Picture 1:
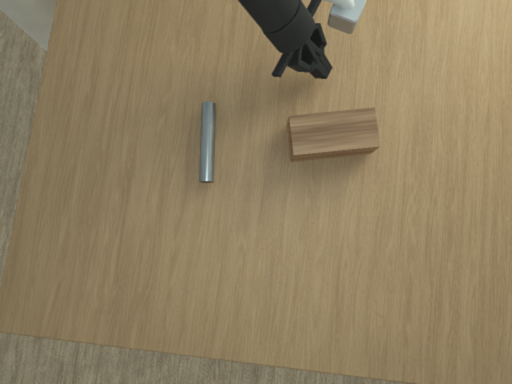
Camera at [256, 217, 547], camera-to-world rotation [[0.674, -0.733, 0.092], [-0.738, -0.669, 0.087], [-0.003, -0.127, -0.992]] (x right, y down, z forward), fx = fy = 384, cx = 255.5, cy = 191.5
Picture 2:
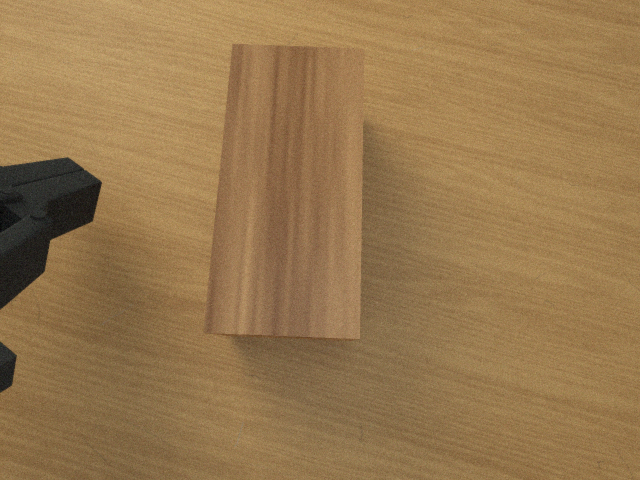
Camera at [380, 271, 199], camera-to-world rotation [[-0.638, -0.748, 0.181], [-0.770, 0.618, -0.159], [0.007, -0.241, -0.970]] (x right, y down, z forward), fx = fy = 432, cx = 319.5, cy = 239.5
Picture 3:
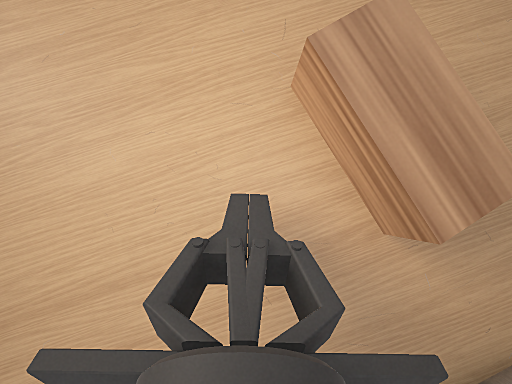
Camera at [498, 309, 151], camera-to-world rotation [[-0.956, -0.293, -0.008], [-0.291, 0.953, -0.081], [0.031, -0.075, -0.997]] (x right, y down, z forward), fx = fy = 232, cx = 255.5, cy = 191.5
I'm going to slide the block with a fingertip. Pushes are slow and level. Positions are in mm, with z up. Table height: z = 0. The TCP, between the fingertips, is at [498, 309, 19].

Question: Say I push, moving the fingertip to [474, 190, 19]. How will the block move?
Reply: It slides, and turns clockwise by about 35° (seen from above).

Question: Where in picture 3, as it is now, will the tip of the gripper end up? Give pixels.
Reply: [343, 35]

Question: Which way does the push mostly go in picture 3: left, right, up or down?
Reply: up

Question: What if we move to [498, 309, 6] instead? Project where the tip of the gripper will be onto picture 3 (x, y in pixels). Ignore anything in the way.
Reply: [248, 209]

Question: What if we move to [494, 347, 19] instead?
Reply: [236, 277]
